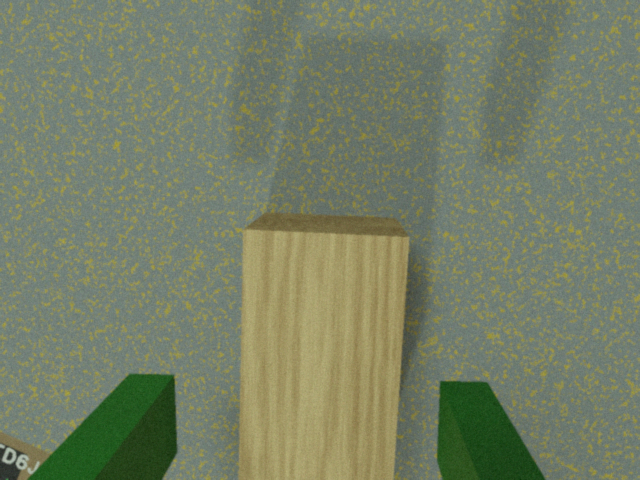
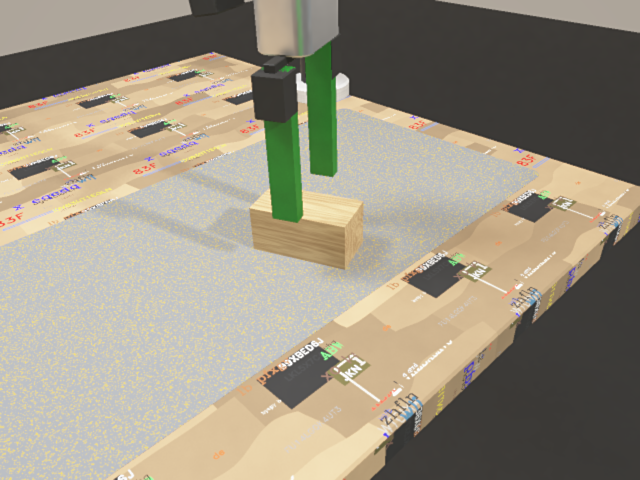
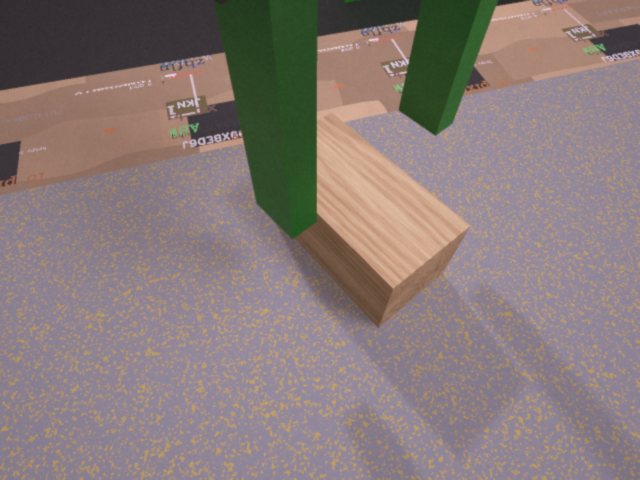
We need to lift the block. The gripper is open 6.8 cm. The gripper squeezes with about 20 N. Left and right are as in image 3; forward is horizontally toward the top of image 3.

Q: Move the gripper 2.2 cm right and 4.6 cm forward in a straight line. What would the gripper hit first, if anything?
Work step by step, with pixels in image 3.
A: Path of the gripper's tip: [361, 161] to [402, 89]
Height above the table: 5.5 cm to 5.5 cm
Nothing is in the way.
Answer: Nothing
